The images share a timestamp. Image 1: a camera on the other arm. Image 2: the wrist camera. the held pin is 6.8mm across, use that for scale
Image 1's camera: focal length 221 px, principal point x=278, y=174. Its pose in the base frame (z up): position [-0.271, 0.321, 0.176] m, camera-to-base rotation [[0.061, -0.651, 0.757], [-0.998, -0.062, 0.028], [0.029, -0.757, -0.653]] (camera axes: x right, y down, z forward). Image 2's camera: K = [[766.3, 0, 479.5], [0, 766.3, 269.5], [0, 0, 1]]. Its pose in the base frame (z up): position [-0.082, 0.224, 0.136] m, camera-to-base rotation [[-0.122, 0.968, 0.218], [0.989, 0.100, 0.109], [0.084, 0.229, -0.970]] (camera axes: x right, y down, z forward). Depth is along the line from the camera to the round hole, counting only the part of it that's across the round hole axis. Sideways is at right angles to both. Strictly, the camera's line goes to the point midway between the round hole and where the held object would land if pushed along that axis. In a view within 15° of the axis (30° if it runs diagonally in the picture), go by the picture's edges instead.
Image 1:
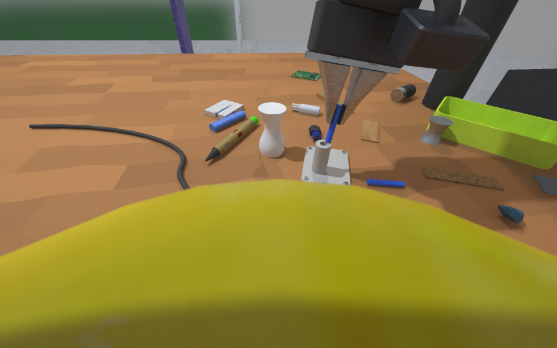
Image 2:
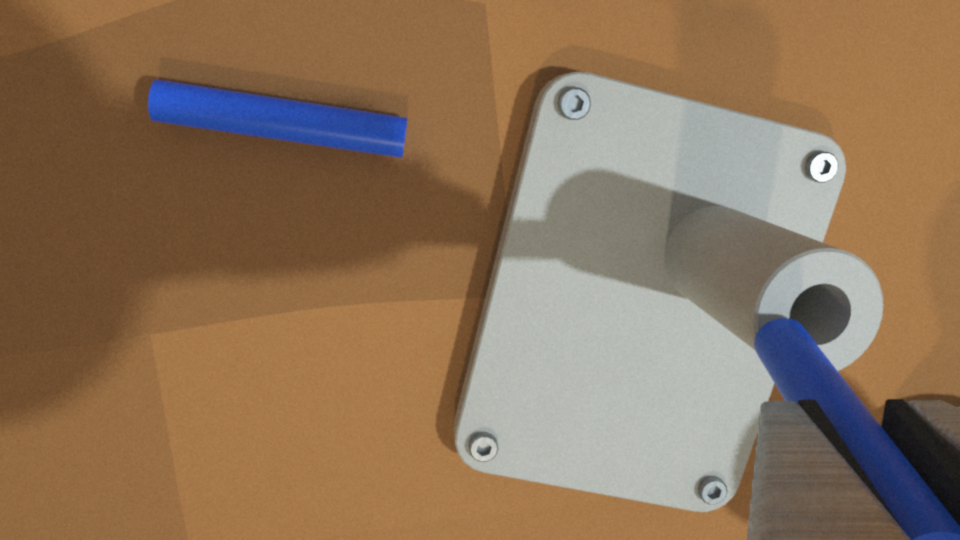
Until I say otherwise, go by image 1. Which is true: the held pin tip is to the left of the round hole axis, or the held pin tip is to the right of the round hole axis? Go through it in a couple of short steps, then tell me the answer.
Leading end at x=327, y=141, round hole at x=323, y=143
Gap along the axis ≈ 0.8 mm
Pushed straight in, it lands at x=327, y=142
Its miss has a component of 3.8 px to the right
Scale that way ≈ 0.91 px/mm
Offset = 3.8 / 0.91 = 4.2 mm
Final answer: right
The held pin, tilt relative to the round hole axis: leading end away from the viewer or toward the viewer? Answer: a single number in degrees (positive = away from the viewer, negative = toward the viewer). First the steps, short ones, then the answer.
If it were straight, the held pin would be seen about 59° from end-on
It's seen about 69° from end-on
Its back end leans 69 - 59 = 10° away from the viewer, so its leading end points toward the viewer
Final answer: -10
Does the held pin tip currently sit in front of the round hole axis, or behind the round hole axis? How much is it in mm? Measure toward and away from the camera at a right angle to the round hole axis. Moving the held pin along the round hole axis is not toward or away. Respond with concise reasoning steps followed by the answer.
Image 1: leading end at x=327, y=141, round hole at x=323, y=143
Image 2: leading end at x=780, y=341, round hole at x=820, y=314
Let g be the gap along the axis, d the offset away from image 1's camera, and s the offset to the right in image 1
s ≈ 4.1 mm
In image 1 it looks 3.2 mm out along the axis: 0.85 g + 0.53 d - 0.01 s = 3.2
In image 2 it looks 5.5 mm across the axis (down is positive): 0.98 d + 0.17 s = 5.5
Solving: g = 0.8 mm, d = 4.9 mm
Final answer: 4.9 mm behind
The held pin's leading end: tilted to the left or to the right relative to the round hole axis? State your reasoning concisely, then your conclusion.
Leading end at x=327, y=141
30 mm back along its center line: x=336, y=115
If it were straight, that would be at x=333, y=116
The difference has a component of 2.8 px to the right
At about 0.98 px/mm, that's 2.8 / 0.98 = 2.9 mm
Its back end leans asin(2.9 / 30) = 6° that way, so its leading end points to the left
Final answer: left
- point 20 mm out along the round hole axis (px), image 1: x=326, y=127
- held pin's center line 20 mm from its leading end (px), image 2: x=838, y=425
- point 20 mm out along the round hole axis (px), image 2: x=917, y=368
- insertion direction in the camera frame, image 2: [-0.08, -0.23, 0.97]
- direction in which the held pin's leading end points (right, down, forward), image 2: [0.06, -0.35, 0.93]
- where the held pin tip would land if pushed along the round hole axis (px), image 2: x=777, y=339
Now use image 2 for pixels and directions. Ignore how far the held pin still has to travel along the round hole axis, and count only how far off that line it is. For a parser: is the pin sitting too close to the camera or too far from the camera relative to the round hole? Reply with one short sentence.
It is too close to the camera.
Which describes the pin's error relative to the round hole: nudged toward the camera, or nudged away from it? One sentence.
It's nudged toward the camera.
